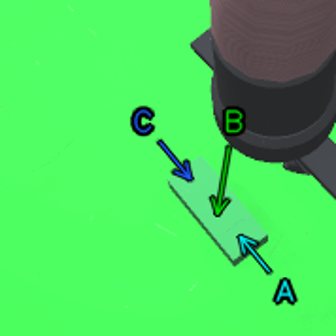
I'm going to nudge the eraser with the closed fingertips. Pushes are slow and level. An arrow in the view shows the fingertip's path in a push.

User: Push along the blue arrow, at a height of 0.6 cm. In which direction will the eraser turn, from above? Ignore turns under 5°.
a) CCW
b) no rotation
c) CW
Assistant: b
